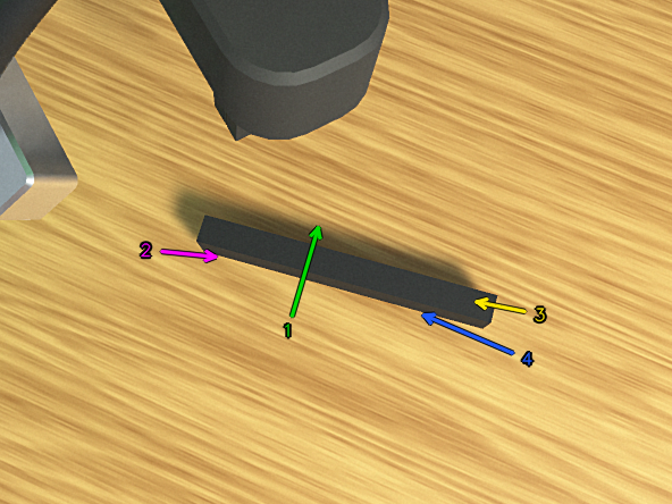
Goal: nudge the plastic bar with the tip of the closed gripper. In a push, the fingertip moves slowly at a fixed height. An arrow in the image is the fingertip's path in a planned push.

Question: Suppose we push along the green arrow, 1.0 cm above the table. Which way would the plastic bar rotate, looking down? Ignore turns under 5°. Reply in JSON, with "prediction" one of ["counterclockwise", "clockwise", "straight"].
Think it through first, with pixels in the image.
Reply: The push goes from (292, 315) to (318, 228).
In the image, it goes mostly up.
The center of mass is at (345, 272).
The push's line passes left of the center of mass.
Pushing up, left of the center of mass, turns it clockwise.
Answer: {"prediction": "clockwise"}
